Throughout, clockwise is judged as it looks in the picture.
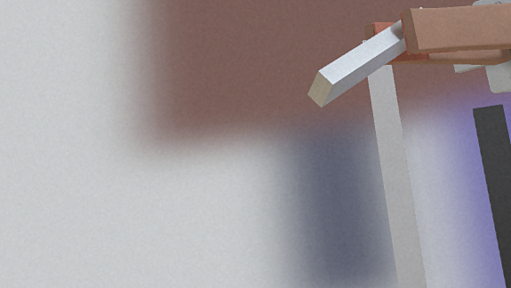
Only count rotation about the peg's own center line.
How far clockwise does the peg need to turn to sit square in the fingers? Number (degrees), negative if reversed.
+31
